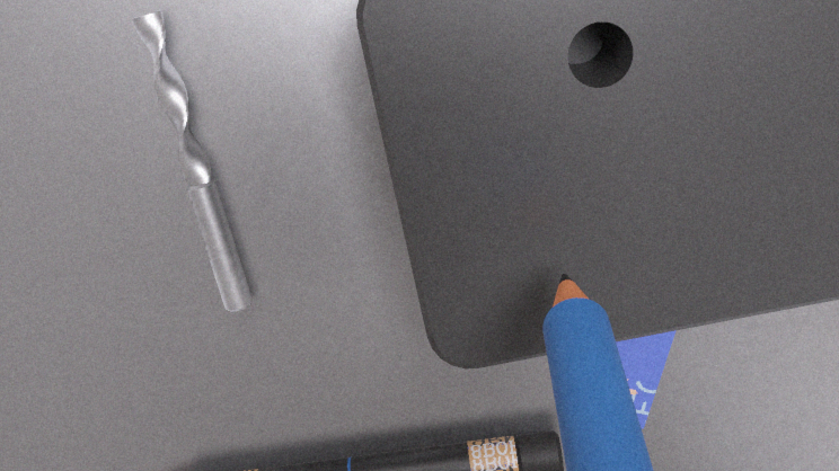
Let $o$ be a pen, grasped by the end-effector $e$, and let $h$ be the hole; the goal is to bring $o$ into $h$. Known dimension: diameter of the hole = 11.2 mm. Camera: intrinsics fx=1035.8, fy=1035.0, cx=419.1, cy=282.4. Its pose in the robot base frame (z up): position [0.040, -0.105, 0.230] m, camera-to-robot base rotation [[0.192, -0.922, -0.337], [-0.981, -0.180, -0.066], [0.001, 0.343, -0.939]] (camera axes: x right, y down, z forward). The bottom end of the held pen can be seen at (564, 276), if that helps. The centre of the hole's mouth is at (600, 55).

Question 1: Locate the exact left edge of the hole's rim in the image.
(567, 55)
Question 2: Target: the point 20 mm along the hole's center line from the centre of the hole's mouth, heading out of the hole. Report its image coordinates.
(621, 72)
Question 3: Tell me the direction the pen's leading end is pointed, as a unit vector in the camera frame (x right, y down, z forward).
[0.03, -0.44, 0.90]
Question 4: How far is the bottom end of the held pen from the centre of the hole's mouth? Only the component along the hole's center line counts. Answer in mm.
Can't tell exactly from nearly end-on: about 8 to 28 mm. A look from the side would help.
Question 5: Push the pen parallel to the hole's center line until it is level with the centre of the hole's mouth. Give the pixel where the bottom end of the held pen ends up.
(555, 253)
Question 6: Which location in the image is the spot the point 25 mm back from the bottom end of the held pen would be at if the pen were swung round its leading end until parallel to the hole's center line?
(586, 332)
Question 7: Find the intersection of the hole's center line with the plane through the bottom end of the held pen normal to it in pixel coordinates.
(613, 66)
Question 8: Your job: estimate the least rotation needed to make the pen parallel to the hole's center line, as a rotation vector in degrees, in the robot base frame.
[0, 6, 0]
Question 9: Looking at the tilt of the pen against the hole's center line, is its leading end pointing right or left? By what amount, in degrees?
1.5° right
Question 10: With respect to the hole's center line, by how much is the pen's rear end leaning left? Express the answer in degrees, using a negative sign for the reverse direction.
+1.5
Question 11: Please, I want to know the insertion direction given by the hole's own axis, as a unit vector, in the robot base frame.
[0.00, 0.00, -1.00]
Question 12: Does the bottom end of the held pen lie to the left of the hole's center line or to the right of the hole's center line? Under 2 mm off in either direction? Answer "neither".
left
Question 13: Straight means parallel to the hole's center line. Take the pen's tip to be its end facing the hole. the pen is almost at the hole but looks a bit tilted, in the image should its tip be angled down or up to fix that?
its tip should be angled down.
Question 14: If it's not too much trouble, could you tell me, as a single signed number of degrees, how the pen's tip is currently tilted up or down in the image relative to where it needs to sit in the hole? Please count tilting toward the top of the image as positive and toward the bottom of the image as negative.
+6.1°
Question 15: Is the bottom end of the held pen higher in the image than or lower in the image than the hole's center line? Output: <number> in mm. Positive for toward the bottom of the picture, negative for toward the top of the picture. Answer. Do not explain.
+35.8
